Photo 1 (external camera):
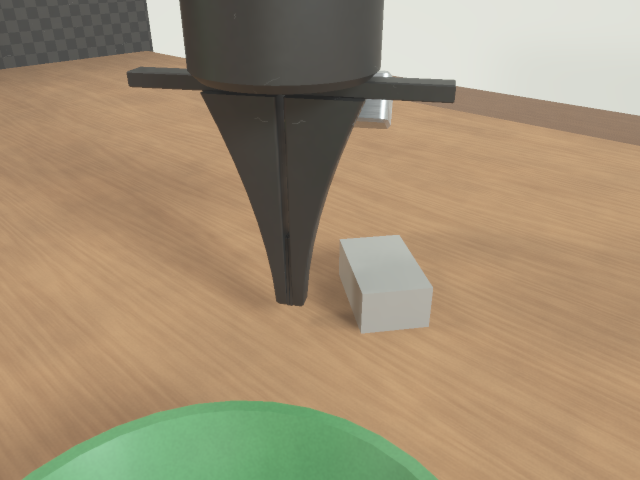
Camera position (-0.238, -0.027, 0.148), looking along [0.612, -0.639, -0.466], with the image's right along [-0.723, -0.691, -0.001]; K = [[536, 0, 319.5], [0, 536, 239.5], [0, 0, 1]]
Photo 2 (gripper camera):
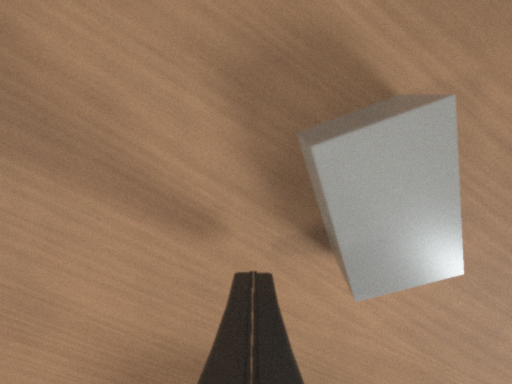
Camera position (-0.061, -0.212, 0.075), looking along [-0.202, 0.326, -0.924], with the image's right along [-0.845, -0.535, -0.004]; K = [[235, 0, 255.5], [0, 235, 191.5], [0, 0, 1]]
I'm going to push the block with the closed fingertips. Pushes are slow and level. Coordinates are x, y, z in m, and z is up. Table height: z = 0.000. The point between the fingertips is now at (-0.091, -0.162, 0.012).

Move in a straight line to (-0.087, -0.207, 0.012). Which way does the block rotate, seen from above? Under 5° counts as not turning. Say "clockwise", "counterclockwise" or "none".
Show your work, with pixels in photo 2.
The push goes from (253, 278) to (328, 165).
In photo 2, it goes mostly up.
The center of mass is at (377, 200).
The push's line passes left of the center of mass.
Pushing up, left of the center of mass, turns it clockwise.
Answer: clockwise
